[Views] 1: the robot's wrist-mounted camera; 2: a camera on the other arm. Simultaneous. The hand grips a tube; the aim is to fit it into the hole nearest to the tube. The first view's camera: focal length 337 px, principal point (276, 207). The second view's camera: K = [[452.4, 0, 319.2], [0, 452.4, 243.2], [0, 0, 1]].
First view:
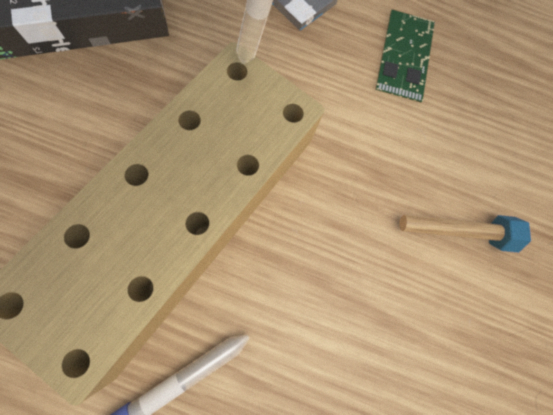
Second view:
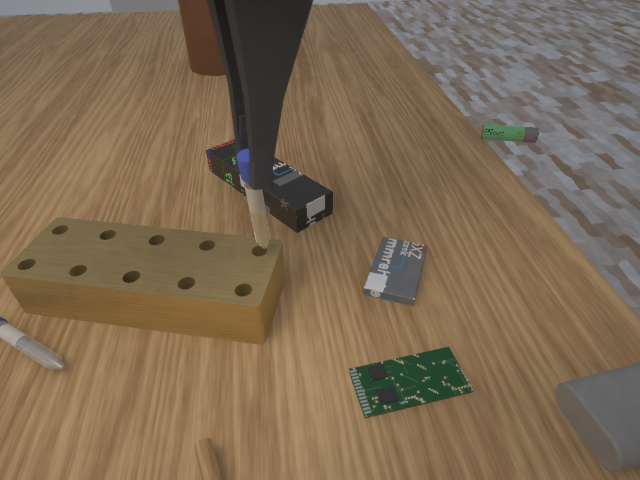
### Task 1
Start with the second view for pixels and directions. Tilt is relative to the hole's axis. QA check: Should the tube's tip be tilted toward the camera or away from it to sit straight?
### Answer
The tip should be tilted 10.1° toward the camera.

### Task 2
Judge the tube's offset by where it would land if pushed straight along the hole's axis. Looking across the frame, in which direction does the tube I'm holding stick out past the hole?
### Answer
To the right.

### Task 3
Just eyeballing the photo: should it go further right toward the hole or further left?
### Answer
It should go further left.

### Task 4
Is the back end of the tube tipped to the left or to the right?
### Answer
left

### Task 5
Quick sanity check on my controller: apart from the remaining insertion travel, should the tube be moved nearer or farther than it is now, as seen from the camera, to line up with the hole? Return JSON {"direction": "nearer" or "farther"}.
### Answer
{"direction": "farther"}
